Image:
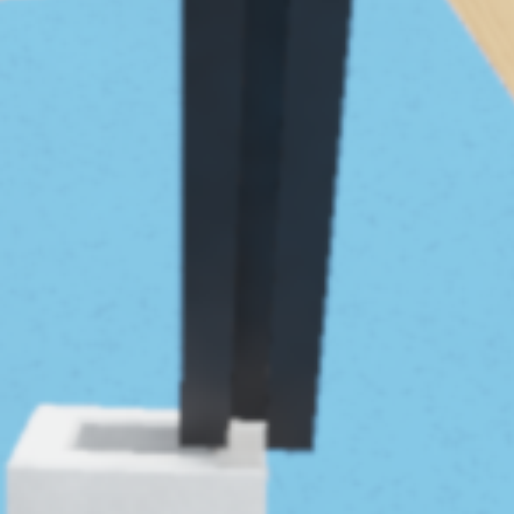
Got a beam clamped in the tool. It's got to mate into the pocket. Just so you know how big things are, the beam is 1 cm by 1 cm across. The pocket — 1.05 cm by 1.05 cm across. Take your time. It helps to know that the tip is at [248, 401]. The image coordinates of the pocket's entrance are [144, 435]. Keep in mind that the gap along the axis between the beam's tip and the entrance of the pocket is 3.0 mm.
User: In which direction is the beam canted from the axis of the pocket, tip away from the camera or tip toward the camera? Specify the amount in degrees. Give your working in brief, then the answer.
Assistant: If it were straight, the beam would be seen about 78° from end-on
It's seen about 44° from end-on
Its back end leans 78 - 44 = 34° toward the camera, so its tip points away from the camera
Answer: 34 deg away
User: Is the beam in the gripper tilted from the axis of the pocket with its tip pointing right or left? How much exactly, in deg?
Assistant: 1 deg right
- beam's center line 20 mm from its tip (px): [257, 194]
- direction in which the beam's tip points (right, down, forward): [-0.04, 0.63, 0.78]
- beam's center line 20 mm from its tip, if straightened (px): [259, 130]
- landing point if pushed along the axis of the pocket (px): [247, 439]
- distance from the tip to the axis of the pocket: 7.8 mm
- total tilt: 34 deg
